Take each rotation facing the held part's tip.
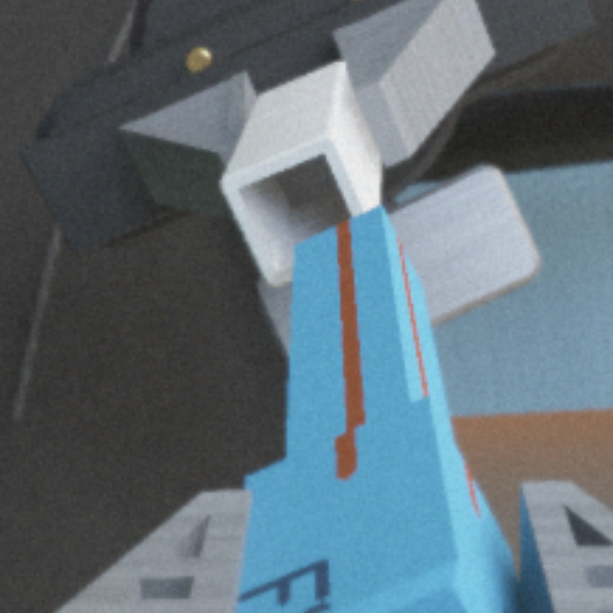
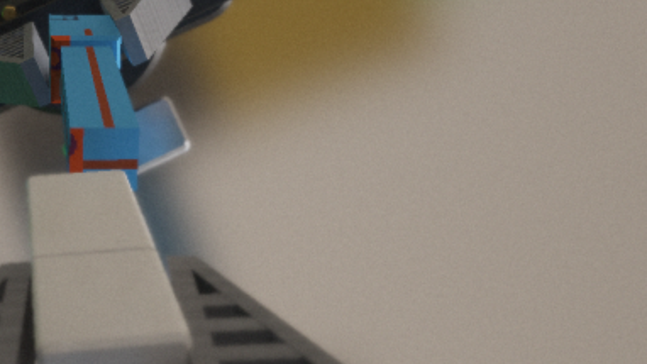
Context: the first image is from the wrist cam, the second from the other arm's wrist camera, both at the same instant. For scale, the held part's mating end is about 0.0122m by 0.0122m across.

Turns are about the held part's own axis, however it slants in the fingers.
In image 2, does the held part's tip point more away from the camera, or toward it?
toward

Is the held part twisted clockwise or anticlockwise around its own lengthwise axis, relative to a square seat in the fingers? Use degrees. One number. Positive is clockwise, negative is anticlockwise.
24
